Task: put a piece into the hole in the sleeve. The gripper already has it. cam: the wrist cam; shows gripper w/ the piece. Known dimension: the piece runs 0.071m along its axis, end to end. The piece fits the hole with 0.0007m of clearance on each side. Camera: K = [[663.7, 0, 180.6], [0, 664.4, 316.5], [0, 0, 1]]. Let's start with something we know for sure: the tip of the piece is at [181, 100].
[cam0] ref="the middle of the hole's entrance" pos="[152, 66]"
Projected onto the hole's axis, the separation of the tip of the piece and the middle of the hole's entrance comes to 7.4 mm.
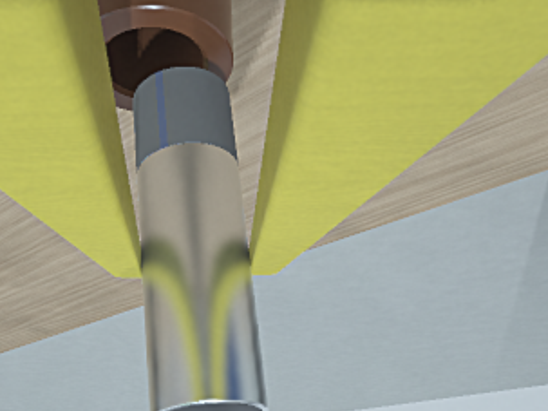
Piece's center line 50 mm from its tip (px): [200, 313]
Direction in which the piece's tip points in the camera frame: [-0.07, -0.92, 0.38]
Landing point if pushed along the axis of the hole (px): [180, 71]
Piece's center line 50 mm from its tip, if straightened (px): [183, 322]
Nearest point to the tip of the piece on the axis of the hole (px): [152, 96]

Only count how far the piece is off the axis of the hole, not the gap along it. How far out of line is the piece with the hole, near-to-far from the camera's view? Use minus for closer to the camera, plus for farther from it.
+2 mm

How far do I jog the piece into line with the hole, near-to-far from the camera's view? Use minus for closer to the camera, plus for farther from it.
-2 mm

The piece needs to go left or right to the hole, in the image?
Left

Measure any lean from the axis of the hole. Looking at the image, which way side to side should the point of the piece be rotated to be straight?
Right

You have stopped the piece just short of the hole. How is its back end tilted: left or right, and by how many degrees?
Right, 3°

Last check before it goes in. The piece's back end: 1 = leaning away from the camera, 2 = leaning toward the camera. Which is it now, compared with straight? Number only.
2

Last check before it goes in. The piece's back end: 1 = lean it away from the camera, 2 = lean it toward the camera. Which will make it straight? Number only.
1
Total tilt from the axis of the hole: 7°
